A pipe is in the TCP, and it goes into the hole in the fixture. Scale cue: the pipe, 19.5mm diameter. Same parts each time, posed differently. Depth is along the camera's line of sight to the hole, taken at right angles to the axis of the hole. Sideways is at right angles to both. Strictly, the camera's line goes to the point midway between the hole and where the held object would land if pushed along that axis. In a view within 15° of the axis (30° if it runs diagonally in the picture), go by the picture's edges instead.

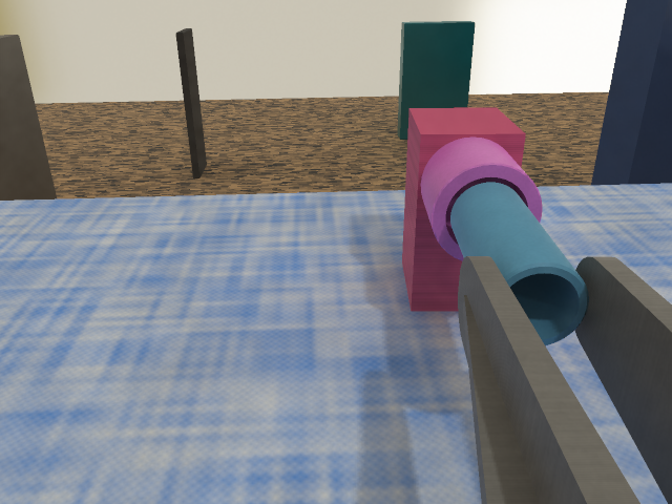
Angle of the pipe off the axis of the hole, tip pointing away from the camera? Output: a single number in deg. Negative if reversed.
0
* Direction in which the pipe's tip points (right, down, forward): [0.03, -0.43, 0.90]
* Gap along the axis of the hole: 0 mm

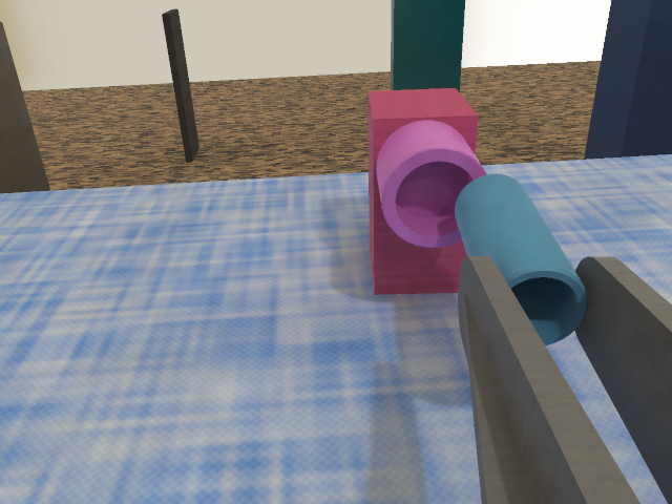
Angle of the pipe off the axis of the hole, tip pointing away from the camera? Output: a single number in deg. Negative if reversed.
0
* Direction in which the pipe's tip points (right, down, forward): [0.05, -0.49, 0.87]
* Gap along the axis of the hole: 2 mm

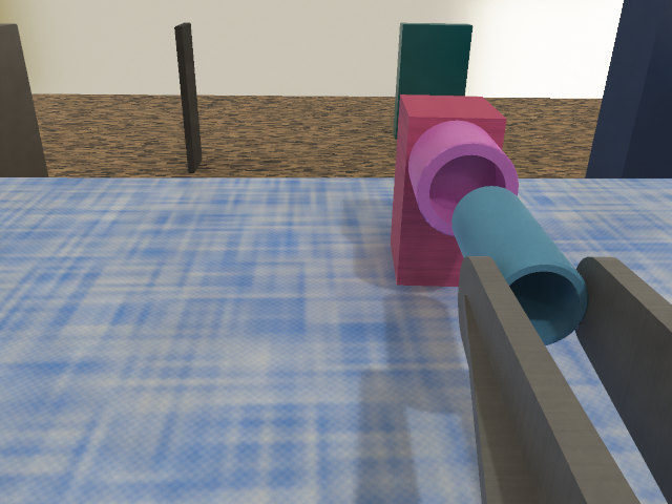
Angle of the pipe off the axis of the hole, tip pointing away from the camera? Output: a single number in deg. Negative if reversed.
2
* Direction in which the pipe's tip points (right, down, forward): [0.04, -0.40, 0.92]
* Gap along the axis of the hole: 15 mm

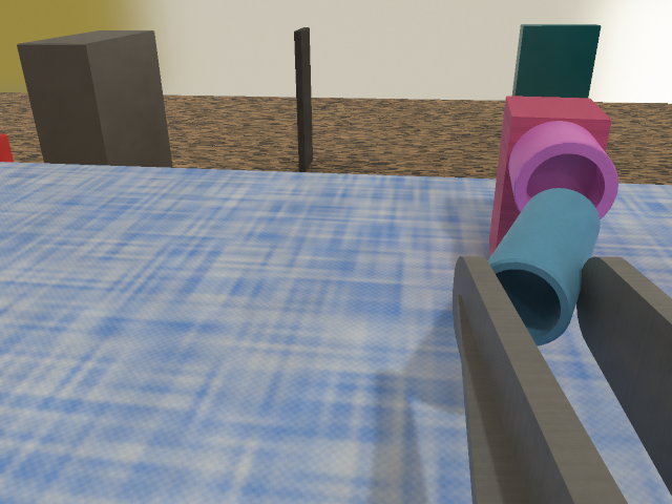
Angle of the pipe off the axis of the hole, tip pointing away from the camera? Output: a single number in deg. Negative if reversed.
8
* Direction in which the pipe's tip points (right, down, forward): [0.49, -0.37, 0.79]
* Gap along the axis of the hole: 27 mm

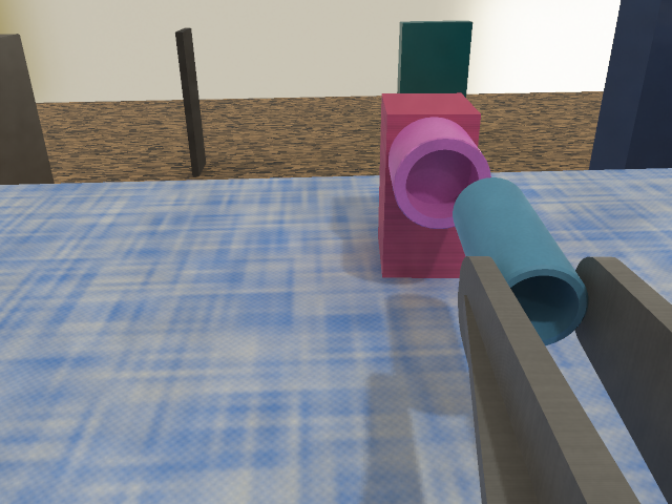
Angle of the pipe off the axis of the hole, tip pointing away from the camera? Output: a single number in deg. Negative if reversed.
-2
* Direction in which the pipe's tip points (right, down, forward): [0.04, -0.46, 0.89]
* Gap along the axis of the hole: 22 mm

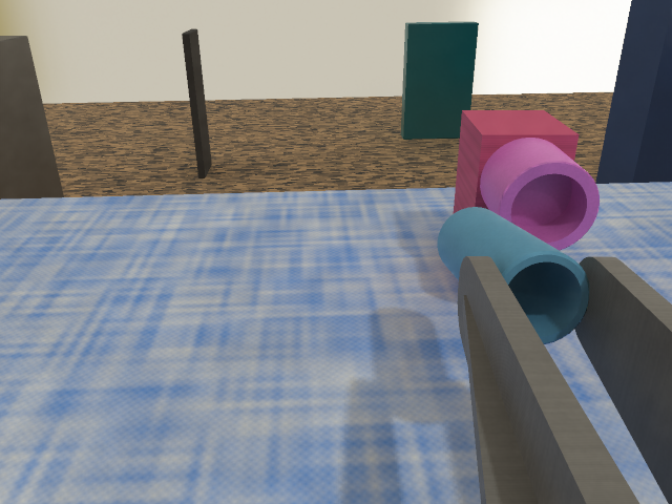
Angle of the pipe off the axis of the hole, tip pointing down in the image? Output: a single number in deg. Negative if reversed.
11
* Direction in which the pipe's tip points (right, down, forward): [-0.05, -0.25, 0.97]
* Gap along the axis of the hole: 17 mm

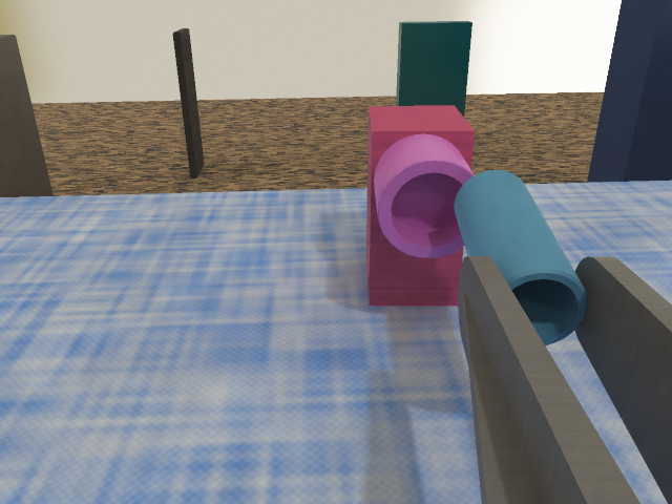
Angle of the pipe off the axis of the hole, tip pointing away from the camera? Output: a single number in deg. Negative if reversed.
-5
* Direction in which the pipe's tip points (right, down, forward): [0.05, -0.51, 0.86]
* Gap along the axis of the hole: 3 mm

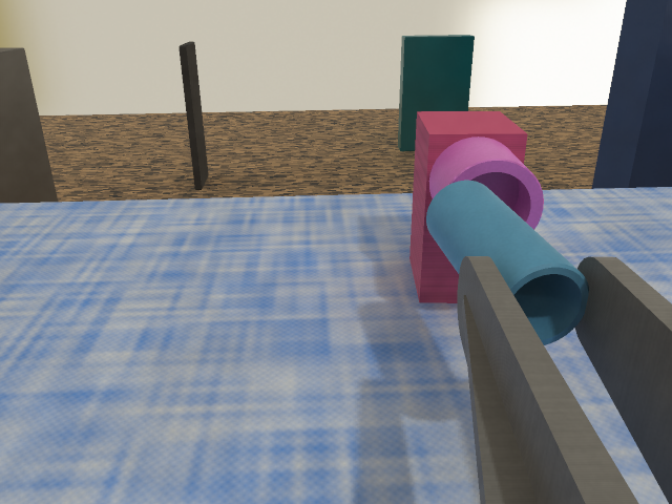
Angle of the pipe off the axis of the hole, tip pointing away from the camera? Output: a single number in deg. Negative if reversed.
-7
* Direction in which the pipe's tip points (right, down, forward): [-0.14, -0.44, 0.89]
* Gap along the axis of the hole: 12 mm
